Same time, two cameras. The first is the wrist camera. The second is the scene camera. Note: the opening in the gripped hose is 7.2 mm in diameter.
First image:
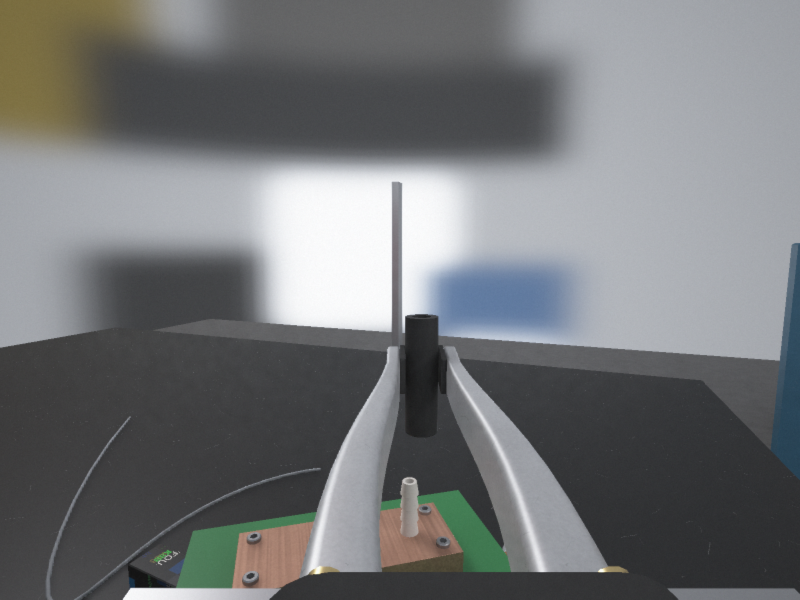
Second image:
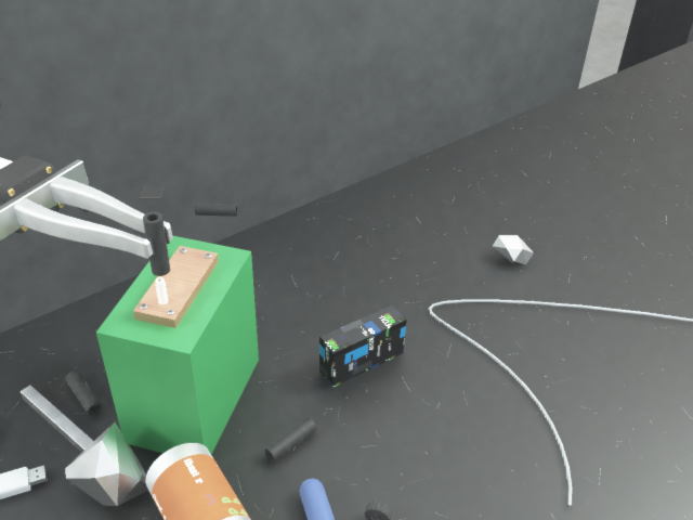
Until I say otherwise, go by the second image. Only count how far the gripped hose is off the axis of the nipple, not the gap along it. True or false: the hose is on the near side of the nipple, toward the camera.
True
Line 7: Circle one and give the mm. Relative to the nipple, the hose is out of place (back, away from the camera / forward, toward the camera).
Forward, toward the camera, 9 mm
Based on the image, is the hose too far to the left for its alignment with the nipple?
No
